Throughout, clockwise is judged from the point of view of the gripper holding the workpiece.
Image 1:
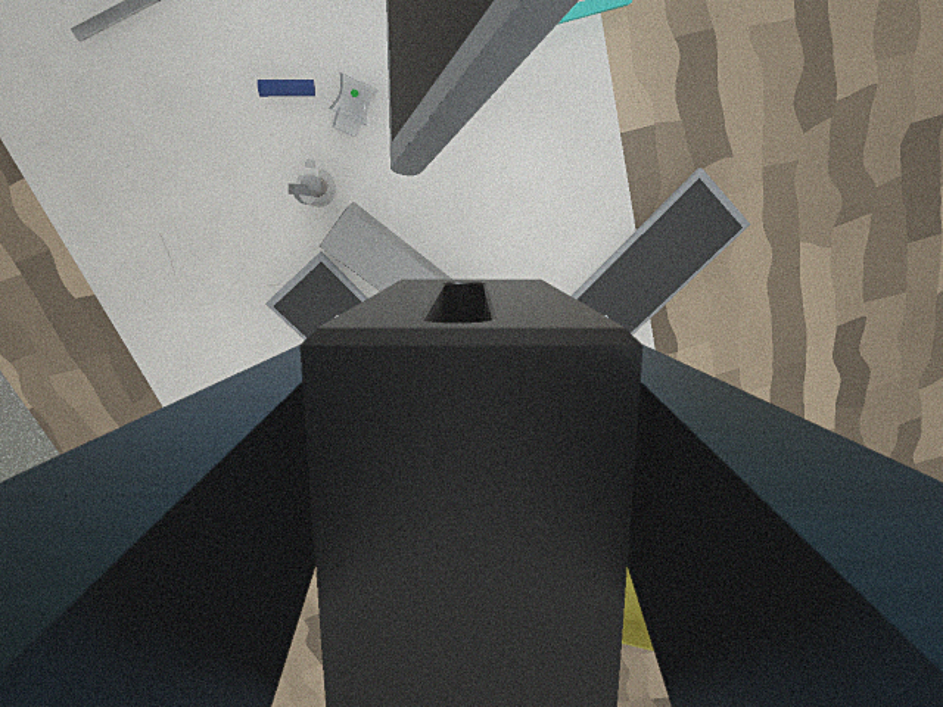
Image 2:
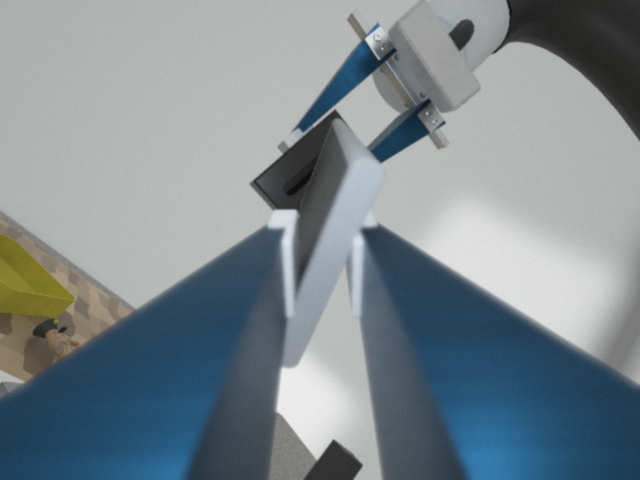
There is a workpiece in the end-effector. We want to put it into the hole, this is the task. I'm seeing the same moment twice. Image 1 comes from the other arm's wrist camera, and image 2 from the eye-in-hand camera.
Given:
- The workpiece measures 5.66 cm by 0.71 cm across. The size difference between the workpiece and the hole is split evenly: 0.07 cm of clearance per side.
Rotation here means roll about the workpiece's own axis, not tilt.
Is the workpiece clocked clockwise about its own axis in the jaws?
Yes
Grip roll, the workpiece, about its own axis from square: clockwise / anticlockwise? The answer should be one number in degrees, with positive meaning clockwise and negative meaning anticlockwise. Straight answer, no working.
22
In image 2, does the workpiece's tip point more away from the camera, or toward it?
Away
